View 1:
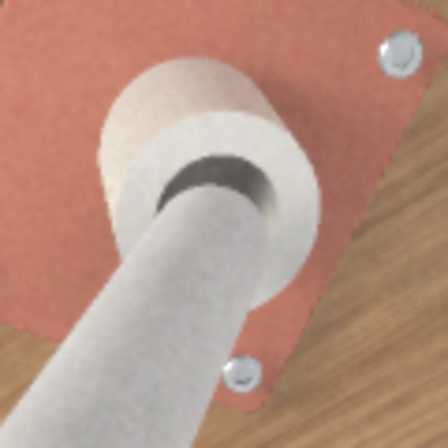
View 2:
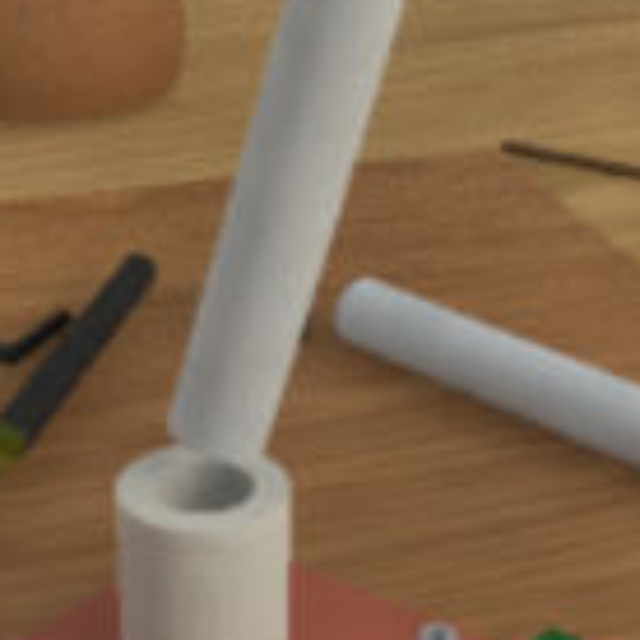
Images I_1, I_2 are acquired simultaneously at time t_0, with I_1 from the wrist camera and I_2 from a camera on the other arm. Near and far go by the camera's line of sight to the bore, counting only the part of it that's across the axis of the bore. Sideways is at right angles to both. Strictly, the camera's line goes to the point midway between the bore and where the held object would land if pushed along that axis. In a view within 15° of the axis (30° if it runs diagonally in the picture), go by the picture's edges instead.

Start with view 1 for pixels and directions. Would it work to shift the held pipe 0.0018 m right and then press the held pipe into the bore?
No. Swing the held pipe's rear end 13 deg right and 9 deg to the far side, pivoting on its tip. Then make that move, and slide it straight in.
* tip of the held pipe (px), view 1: (209, 247)
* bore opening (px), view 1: (217, 219)
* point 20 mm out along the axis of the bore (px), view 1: (243, 279)
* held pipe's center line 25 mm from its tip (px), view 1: (166, 322)
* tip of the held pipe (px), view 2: (216, 431)
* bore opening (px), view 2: (202, 485)
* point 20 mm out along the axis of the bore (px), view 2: (200, 344)
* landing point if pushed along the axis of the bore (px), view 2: (217, 485)
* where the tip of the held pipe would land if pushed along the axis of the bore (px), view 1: (200, 225)
